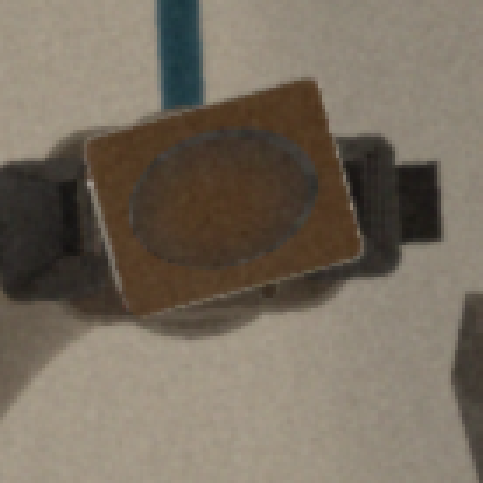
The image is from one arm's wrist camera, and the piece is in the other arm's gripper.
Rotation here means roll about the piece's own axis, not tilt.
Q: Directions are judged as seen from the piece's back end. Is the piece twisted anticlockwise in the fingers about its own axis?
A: No

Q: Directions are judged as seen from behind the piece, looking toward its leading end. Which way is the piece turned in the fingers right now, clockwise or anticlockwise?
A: Clockwise

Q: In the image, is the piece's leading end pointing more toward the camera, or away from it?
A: Toward
